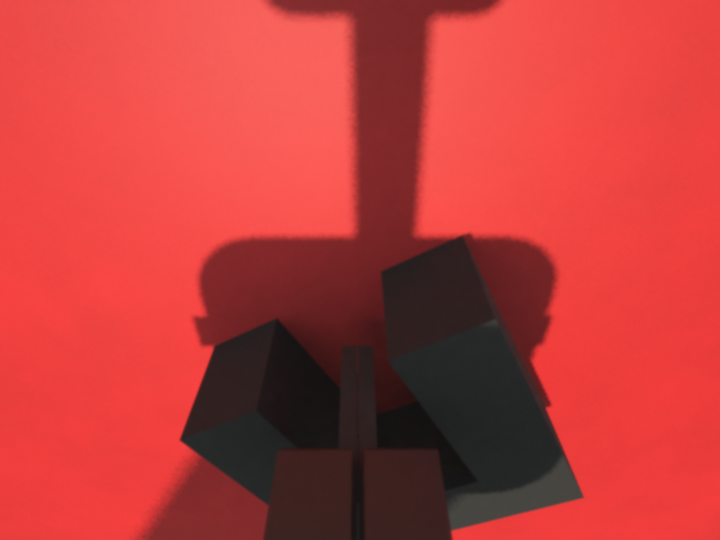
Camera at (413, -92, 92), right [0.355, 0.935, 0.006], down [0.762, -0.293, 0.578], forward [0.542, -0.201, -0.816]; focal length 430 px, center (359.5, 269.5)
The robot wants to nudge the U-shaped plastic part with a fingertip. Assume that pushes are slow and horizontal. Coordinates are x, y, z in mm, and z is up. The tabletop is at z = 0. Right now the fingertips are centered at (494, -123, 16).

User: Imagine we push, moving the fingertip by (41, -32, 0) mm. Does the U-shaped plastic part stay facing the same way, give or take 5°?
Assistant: No
